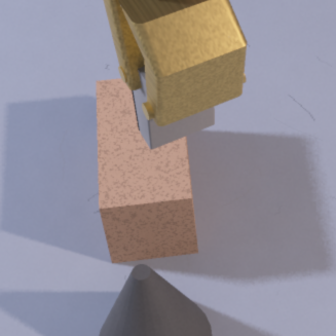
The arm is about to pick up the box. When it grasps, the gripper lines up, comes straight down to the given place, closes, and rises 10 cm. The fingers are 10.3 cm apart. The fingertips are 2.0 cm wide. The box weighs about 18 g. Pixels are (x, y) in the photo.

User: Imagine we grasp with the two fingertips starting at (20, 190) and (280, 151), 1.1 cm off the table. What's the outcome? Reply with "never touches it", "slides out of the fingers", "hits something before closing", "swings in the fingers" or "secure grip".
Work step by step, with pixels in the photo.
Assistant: Way in: clear.
The fingers overlap it by 2.3 cm from their tips.
Width at the pads: 3.3 cm
Once gripped, the pads press on it head-on.
Weight: about 18 g
Center of mass: (146, 165), 0.2 cm horizontally from the middle of where it's gripped
The pads can hold that.
Answer: secure grip
